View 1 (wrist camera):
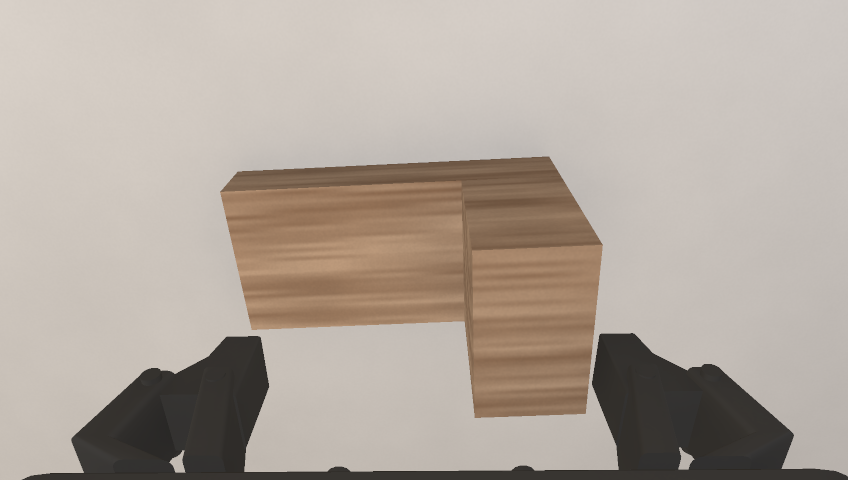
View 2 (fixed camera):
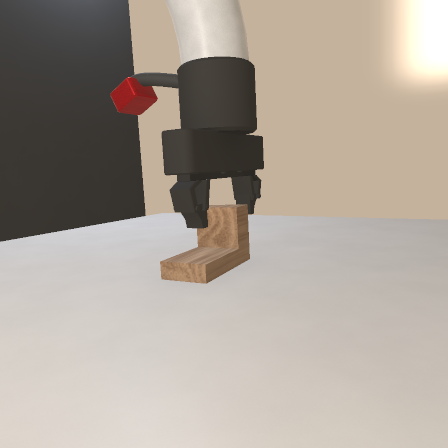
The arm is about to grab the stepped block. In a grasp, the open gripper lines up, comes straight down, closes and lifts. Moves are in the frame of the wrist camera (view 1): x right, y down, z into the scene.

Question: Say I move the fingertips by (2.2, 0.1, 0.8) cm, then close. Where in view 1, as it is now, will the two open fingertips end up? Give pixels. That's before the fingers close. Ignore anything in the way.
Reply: (350, 360) and (664, 358)

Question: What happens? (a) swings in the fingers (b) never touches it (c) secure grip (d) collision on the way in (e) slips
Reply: c
